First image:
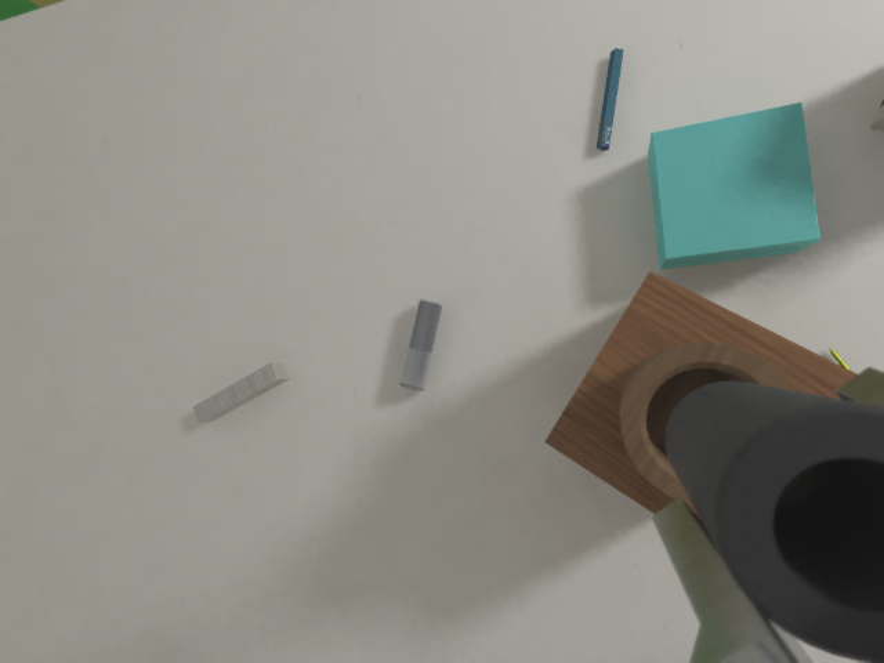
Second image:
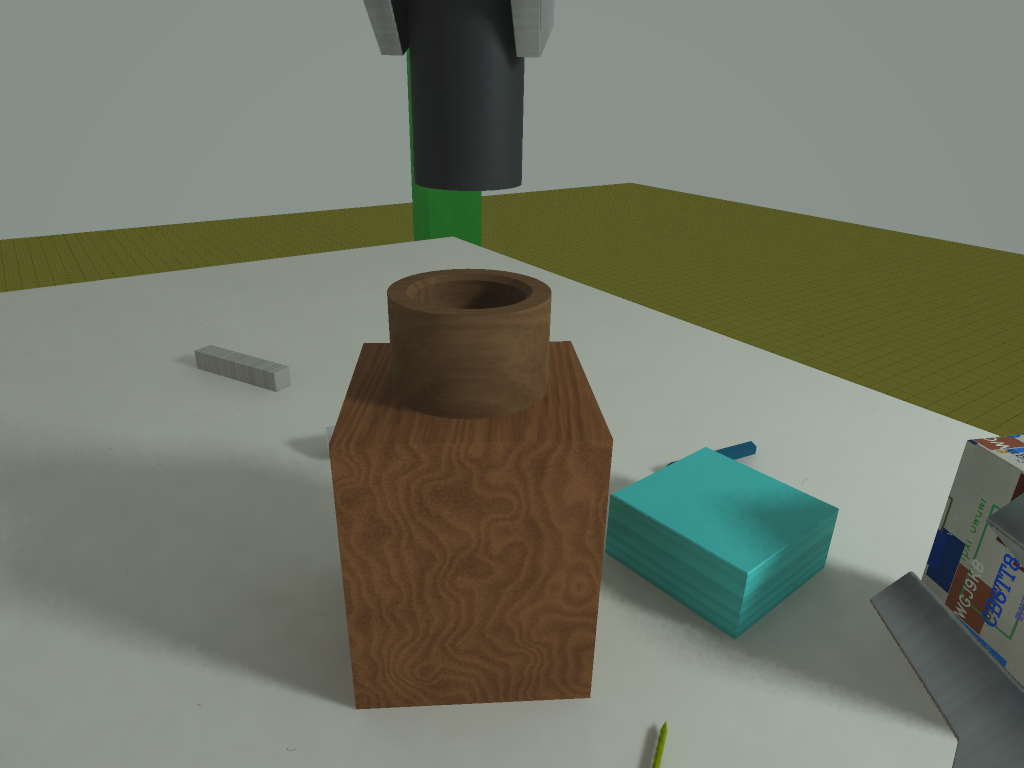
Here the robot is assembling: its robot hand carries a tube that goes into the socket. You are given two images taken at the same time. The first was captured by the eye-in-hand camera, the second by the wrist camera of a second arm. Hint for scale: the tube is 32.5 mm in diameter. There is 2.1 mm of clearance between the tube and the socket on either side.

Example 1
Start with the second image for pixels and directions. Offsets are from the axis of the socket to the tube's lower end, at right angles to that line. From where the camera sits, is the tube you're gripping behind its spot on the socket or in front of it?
In front
